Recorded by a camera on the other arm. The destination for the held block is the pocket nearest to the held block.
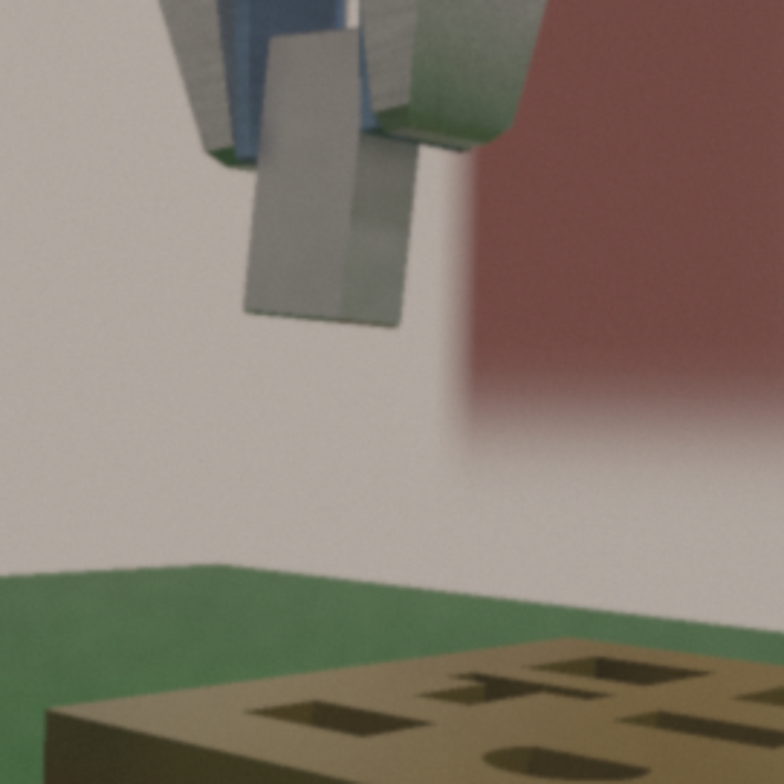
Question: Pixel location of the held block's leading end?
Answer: [320, 321]

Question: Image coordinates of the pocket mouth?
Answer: [337, 717]

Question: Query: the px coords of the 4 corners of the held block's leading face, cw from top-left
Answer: [241, 313], [338, 322], [400, 329], [303, 319]

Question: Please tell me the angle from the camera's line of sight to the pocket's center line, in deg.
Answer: 80 degrees

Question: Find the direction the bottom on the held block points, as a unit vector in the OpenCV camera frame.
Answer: [-0.10, 0.99, 0.04]

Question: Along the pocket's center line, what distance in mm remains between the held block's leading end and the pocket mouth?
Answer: 43.2 mm

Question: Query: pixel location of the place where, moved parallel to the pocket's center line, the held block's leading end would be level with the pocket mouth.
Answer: [310, 721]

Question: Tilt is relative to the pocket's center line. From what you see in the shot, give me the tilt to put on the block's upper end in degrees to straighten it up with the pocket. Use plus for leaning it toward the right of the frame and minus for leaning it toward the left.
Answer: -5°

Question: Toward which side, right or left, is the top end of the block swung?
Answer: right

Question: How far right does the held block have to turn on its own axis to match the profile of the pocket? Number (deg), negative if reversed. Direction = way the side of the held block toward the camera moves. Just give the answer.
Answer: +2

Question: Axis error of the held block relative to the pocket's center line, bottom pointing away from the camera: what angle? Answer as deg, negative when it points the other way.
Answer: +3

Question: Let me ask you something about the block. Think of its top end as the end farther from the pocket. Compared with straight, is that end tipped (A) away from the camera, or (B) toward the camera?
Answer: B
